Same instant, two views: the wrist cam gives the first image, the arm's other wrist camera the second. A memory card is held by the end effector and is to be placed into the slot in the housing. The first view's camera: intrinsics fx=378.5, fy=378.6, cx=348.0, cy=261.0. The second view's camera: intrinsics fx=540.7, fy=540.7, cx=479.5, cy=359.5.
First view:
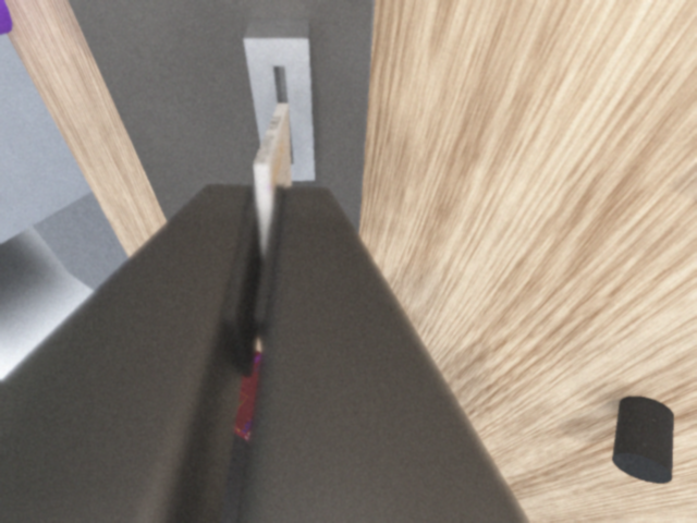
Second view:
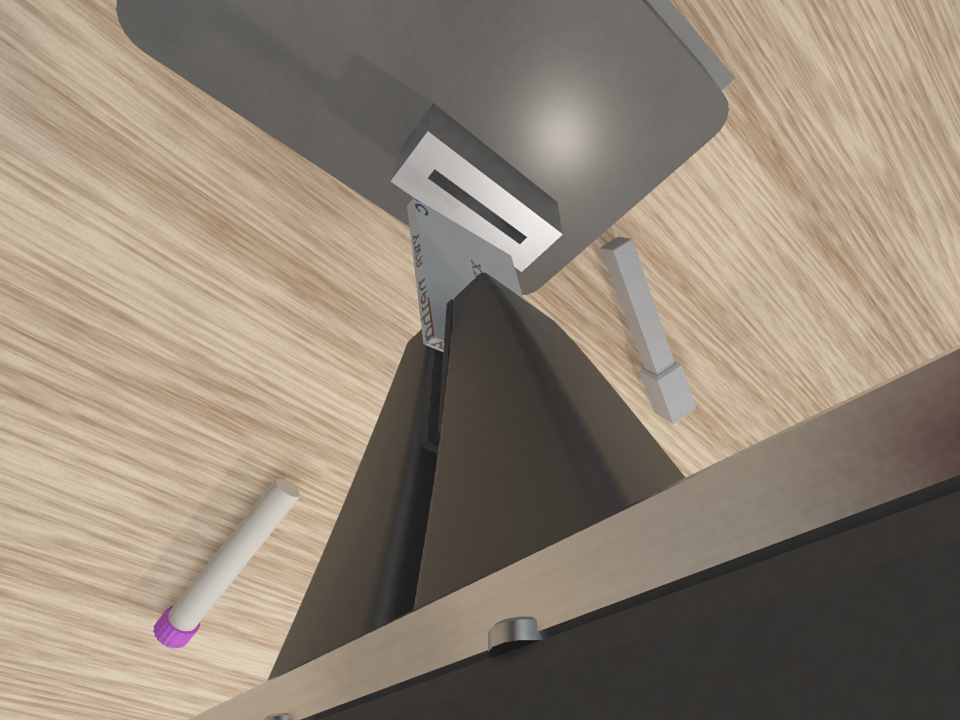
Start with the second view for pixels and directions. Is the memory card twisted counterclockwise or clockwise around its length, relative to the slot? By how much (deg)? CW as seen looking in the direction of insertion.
Clockwise, 2°
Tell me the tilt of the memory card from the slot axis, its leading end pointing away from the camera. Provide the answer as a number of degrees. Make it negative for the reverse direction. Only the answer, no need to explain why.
-6
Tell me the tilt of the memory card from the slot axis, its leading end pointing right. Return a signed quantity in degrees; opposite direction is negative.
-10
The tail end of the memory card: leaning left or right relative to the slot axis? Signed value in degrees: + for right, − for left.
10
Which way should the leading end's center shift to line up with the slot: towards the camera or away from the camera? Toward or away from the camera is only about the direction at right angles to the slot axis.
Away
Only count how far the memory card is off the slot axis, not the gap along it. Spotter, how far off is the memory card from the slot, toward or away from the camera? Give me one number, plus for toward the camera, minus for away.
+1.6 mm
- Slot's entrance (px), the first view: (284, 120)
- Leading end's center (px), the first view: (285, 159)
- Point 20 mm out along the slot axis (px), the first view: (279, 170)
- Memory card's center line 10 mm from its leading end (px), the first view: (281, 178)
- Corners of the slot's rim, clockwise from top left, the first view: (272, 65), (284, 65), (293, 164), (284, 164)
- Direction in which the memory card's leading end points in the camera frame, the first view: [-0.04, -0.60, 0.80]
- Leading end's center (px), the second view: (462, 231)
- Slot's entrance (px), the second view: (479, 208)
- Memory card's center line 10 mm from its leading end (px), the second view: (469, 268)
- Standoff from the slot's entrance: 11.1 mm
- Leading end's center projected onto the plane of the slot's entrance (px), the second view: (464, 200)
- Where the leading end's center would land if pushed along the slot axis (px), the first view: (287, 133)
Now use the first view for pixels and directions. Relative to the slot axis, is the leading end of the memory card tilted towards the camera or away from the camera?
Away
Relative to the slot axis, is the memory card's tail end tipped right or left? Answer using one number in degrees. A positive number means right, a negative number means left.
-4
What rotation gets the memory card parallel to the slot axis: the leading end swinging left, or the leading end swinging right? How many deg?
Left, 4°
